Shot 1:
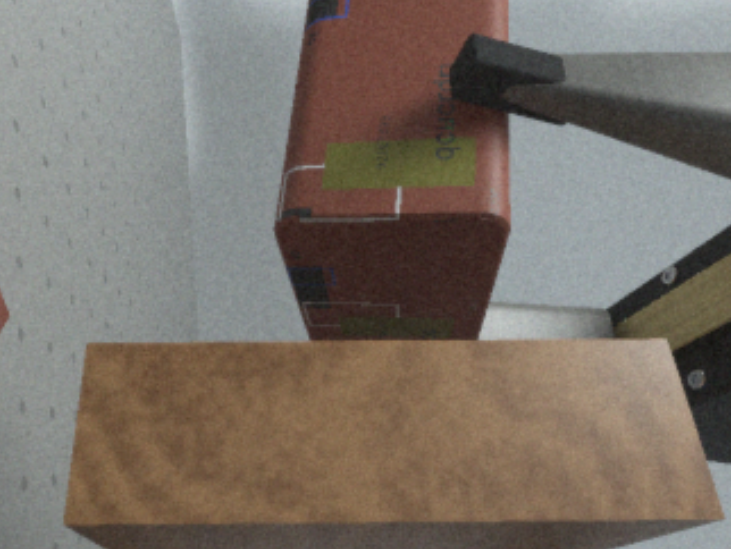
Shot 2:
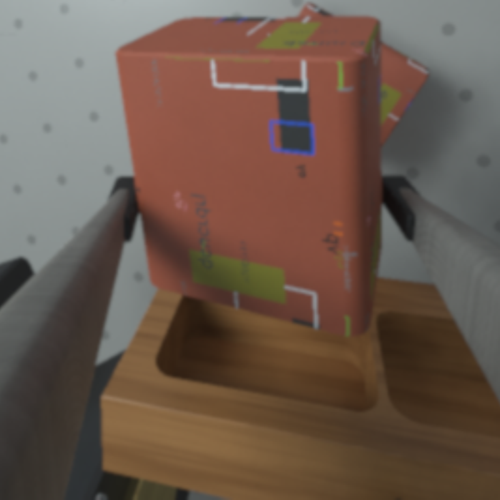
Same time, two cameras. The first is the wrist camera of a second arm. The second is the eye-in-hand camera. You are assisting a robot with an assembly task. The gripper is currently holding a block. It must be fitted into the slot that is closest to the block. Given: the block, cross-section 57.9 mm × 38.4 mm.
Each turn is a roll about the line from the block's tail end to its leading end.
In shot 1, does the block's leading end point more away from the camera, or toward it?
toward

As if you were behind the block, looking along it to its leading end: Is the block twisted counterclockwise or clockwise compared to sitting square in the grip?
clockwise
